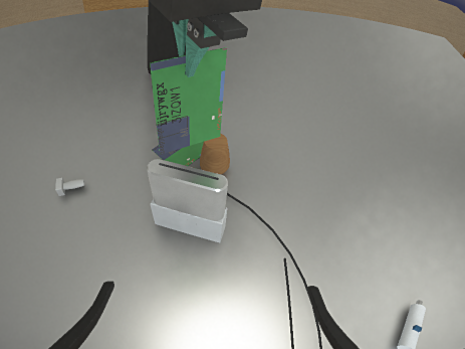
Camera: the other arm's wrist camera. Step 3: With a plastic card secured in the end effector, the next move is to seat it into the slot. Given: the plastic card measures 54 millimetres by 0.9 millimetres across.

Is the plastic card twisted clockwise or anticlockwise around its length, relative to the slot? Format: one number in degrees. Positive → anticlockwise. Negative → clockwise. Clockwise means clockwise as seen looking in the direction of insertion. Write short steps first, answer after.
Across its tip, its midline runs from (161, 154) to (218, 136)
Matched to the slot, that would run from (162, 138) to (220, 152)
So it's rolled about 41° anticlockwise
So: 41
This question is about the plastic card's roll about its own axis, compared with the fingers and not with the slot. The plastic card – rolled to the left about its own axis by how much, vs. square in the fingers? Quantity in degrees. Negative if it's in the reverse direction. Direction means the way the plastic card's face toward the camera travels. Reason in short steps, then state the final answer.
Across its tip, its midline runs from (161, 154) to (218, 136)
Square in the fingers, that would run from (162, 156) to (217, 134)
So it's rolled about 6° to the left
So: 6
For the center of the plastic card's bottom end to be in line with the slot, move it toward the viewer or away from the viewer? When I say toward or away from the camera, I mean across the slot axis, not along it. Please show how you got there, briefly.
Tip at (190, 145), slot at (188, 171)
Gap along the axis ≈ 24.7 mm
Pushed straight in, it lands at (191, 164)
Its miss has a component of 7.0 px away from the viewer
Scale that way ≈ 0.88 px/mm
Offset = 7.0 / 0.88 = 8.0 mm
So: Toward
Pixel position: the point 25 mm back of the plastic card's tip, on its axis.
(190, 122)
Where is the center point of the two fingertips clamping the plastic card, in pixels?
(186, 72)
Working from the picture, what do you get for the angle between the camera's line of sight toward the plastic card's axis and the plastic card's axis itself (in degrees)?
44
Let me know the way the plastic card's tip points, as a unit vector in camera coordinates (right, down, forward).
[-0.06, 0.60, 0.80]
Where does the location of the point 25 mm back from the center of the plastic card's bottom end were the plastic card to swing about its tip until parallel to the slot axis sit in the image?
(189, 123)
